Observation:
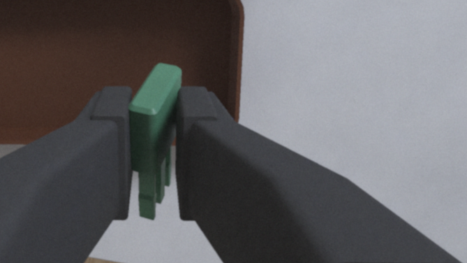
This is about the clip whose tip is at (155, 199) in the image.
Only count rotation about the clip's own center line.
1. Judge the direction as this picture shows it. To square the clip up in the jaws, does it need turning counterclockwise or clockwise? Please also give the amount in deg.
counterclockwise, 20°
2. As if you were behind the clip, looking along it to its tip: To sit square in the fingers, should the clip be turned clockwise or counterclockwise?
counterclockwise
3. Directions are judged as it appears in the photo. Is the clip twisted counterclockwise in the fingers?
no
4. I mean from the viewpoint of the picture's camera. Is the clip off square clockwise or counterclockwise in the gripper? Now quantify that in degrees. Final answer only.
clockwise, 20°
